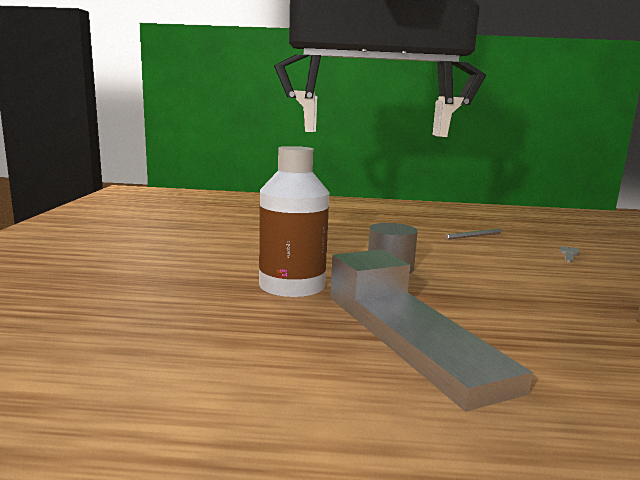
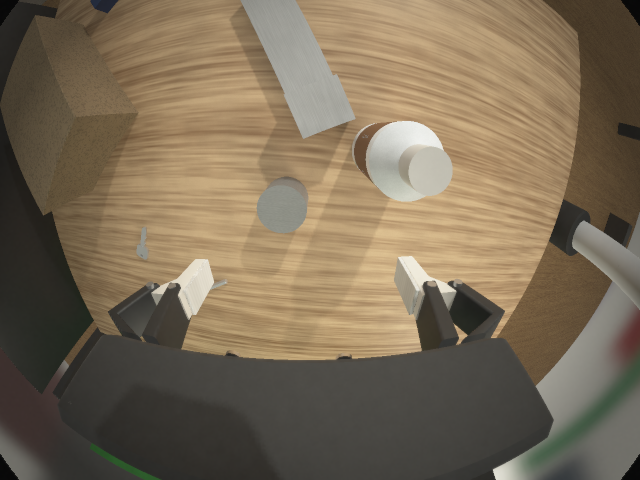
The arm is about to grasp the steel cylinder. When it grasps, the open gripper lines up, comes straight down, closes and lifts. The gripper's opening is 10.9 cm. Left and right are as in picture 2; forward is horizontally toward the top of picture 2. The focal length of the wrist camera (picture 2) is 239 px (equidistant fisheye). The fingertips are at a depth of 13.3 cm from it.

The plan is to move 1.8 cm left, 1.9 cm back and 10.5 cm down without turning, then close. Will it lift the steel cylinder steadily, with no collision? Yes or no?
No
